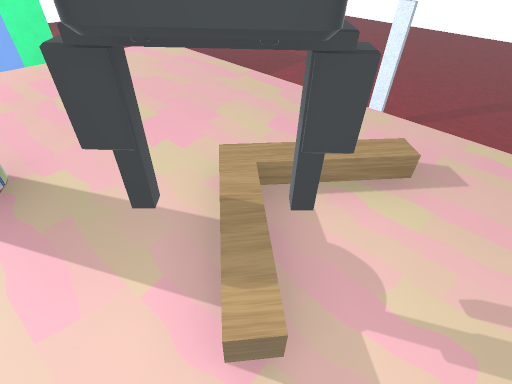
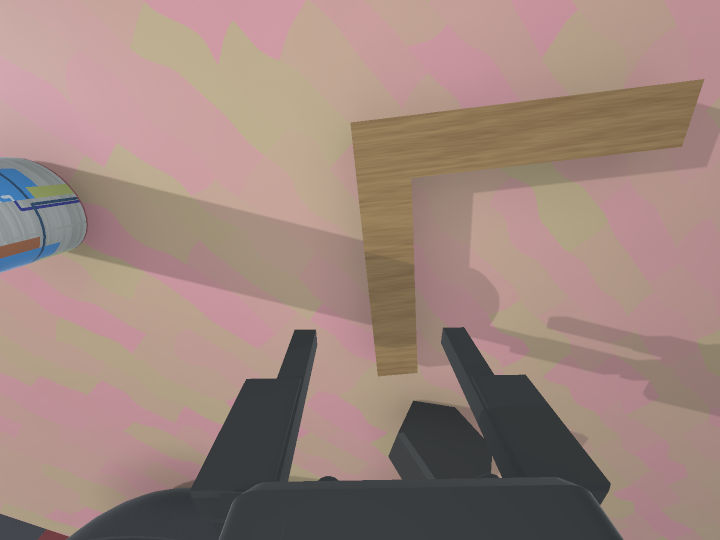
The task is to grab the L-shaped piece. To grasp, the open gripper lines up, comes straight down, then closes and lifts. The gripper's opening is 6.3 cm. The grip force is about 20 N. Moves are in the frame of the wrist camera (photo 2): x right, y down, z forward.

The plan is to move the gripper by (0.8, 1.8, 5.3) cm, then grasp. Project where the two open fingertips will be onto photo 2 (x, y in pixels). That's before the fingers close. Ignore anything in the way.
(339, 343) and (428, 341)

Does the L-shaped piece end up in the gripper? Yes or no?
Yes

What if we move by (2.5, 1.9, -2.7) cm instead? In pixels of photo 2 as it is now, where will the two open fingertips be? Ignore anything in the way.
(368, 400) and (523, 397)

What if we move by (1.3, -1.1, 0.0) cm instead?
(343, 314) and (467, 313)

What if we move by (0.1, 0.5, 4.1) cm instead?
(328, 327) and (422, 326)

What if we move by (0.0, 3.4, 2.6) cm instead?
(323, 380) and (428, 379)
